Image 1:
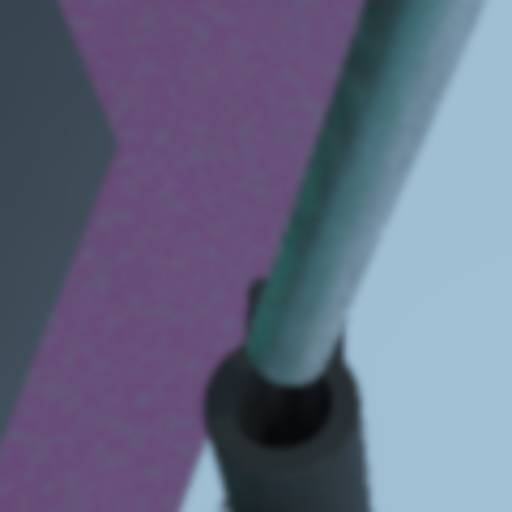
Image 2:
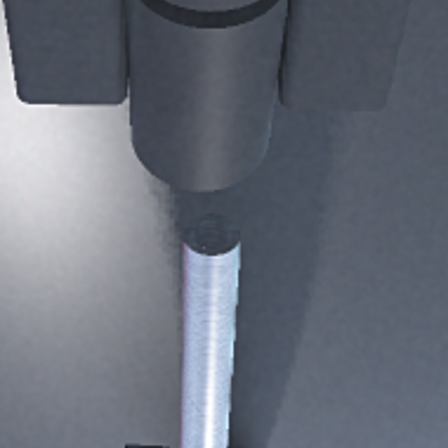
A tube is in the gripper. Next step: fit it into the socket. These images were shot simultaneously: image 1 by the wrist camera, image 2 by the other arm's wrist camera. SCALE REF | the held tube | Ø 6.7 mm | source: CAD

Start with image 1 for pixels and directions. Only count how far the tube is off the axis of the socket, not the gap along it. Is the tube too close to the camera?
Yes.

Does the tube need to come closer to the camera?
No.

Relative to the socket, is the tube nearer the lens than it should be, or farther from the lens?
Nearer

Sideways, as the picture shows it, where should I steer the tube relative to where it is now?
Further left

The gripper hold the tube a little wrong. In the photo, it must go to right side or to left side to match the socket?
Left side

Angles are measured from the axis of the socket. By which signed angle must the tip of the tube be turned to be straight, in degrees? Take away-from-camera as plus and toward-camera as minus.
-3°

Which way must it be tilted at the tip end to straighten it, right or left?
right

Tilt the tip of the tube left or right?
Right

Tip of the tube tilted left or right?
Left
